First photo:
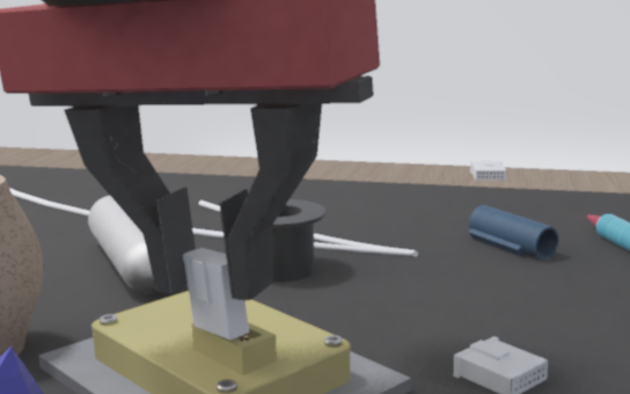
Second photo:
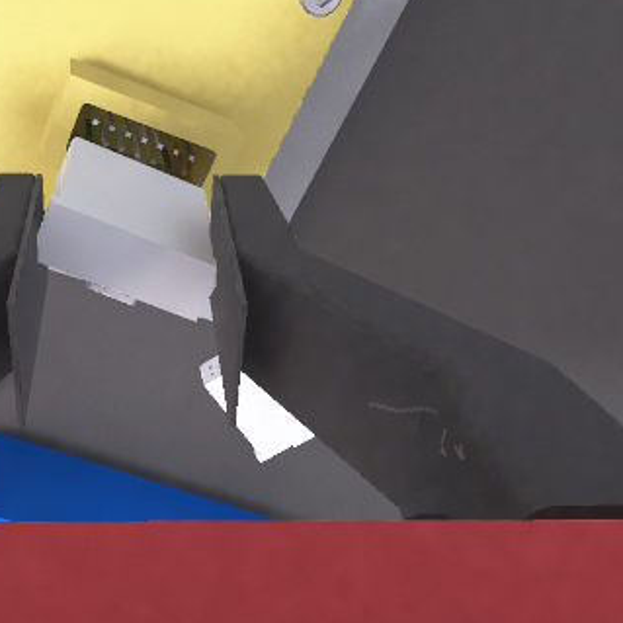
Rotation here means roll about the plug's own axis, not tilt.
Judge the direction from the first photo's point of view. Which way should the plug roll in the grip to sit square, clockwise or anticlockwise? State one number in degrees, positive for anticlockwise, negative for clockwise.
+23

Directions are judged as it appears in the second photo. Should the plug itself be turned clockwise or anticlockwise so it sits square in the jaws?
Anticlockwise
